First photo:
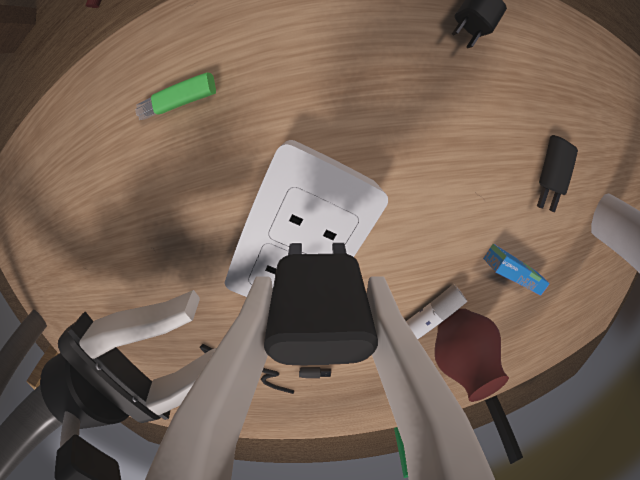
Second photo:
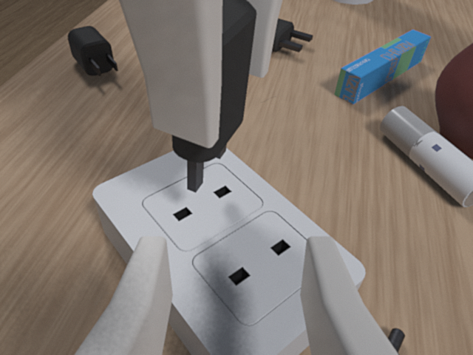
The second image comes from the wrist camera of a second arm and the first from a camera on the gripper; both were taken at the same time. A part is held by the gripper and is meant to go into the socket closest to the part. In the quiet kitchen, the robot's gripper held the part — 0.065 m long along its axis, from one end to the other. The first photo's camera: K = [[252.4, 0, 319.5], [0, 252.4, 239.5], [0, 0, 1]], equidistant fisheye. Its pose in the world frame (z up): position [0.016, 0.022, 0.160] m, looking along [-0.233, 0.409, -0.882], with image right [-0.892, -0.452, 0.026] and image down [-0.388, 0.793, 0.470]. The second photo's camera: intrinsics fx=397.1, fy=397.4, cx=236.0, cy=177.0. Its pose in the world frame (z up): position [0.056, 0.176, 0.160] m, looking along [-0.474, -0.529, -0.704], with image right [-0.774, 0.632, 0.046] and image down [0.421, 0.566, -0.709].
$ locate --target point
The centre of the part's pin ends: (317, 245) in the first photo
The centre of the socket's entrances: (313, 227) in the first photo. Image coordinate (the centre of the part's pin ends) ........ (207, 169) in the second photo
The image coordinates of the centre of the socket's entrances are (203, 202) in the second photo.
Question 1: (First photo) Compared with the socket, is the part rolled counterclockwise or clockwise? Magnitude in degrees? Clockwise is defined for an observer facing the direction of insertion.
counterclockwise, 27 degrees
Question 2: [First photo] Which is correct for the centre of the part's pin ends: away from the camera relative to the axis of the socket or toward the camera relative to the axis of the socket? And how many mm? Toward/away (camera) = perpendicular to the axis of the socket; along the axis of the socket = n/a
away, 1.3 mm
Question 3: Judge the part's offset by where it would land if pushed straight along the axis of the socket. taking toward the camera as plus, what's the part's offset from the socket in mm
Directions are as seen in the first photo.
-1.3 mm
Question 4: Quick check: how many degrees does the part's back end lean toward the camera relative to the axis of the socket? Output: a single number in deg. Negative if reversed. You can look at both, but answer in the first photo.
-3
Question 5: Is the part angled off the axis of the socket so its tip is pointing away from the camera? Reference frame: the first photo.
no
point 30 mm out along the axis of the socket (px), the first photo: (313, 254)
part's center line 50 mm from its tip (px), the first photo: (320, 318)
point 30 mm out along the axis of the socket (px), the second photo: (202, 152)
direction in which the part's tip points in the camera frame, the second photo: [-0.09, 0.70, 0.71]
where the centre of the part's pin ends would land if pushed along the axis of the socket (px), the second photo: (207, 200)
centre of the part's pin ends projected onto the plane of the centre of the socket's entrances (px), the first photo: (316, 229)
